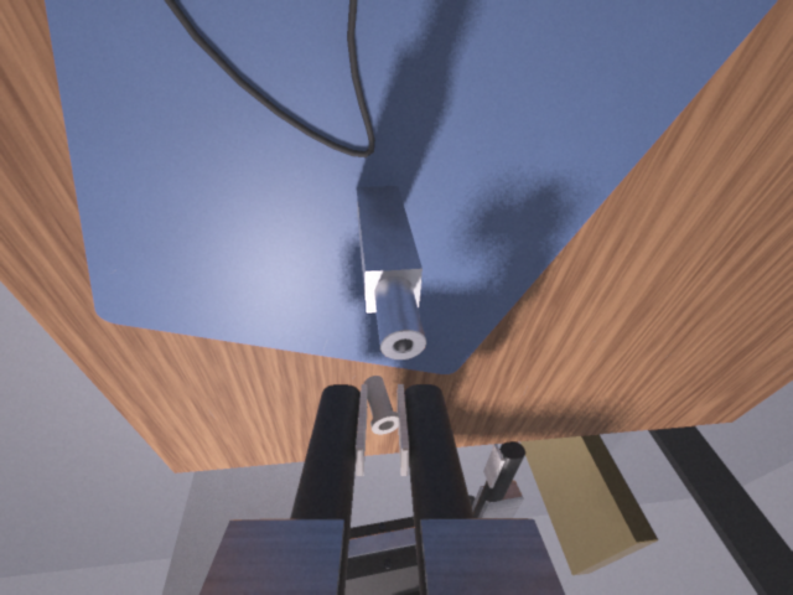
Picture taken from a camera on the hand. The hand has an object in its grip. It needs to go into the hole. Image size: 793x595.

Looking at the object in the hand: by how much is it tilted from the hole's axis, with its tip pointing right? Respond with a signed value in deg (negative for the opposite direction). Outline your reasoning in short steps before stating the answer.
Tip at (373, 382)
10 mm back along its center line: (380, 406)
If it were straight, that would be at (375, 408)
The difference has a component of 5.1 px right
At about 3.08 px/mm, that's 5.1 / 3.08 = 1.7 mm
Its rear end leans asin(1.7 / 10) = 10° that way, so its tip points left
Final answer: -10
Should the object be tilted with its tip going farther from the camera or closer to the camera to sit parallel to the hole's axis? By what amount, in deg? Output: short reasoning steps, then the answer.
If it were straight, the object would be seen about 57° from end-on
It's seen about 55° from end-on
Its rear end leans 57 - 55 = 2° closer to the camera, so its tip points farther from the camera
Final answer: 2 deg closer
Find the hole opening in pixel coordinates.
(403, 346)
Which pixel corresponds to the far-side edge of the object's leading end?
(374, 387)
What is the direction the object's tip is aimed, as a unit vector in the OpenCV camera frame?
[-0.27, -0.62, 0.74]
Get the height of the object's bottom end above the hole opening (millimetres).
12.4
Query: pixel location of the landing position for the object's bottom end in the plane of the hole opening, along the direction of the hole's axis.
(370, 353)
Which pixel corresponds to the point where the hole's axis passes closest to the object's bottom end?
(408, 374)
